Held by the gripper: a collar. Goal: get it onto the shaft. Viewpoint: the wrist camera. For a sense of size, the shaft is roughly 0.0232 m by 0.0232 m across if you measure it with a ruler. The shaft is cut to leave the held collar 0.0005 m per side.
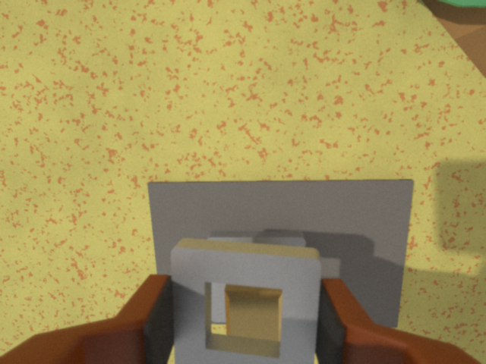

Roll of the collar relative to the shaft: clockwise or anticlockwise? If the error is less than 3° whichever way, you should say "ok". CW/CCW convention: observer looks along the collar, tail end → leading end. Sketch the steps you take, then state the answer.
Across its leading end, its midline runs from [181, 298] to [315, 313]
Matched to the shaft, that would run from [181, 301] to [315, 310]
So it's rolled about 2° clockwise
Answer: ok

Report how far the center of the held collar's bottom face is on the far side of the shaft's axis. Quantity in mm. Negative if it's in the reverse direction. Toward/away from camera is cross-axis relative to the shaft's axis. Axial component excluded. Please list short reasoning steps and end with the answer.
Leading end at [246, 305], shaft at [254, 319]
Gap along the axis ≈ 15.1 mm
Pushed straight on, it lands at [248, 281]
Its miss has a component of 37.7 px nearer to the camera
Scale that way ≈ 2.24 px/mm
Offset = 37.7 / 2.24 = 16.8 mm
Answer: -16.8

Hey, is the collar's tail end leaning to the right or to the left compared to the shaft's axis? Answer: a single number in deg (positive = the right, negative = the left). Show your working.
Leading end at [246, 305]
10 mm back along its center line: [241, 324]
If it were straight, that would be at [244, 325]
The difference has a component of 3.3 px to the left
At about 3.25 px/mm, that's 3.3 / 3.25 = 1.0 mm
Its tail end leans asin(1.0 / 10) = 6° that way, so its leading end points to the right
Answer: -6

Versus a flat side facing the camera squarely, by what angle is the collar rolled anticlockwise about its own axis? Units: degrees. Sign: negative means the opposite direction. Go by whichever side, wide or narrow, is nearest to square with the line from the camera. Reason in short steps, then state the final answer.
Across its leading end, its midline runs from [181, 298] to [315, 313]
Square to the camera, that would run from [182, 286] to [312, 326]
So it's rolled about 12° anticlockwise
Answer: 12

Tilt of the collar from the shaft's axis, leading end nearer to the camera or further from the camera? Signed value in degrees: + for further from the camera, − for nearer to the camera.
2

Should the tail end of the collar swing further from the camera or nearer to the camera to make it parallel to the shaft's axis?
further

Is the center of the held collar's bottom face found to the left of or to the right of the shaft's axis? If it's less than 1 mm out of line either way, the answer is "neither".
left

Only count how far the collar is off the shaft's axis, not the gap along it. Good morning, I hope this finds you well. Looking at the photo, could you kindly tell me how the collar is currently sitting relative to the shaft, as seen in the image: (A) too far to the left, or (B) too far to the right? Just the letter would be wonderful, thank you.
A

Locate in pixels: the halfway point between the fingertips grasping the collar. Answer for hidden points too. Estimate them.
[244, 308]

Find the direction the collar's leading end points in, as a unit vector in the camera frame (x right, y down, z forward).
[0.16, -0.21, 0.96]

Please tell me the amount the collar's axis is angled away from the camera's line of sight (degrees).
34
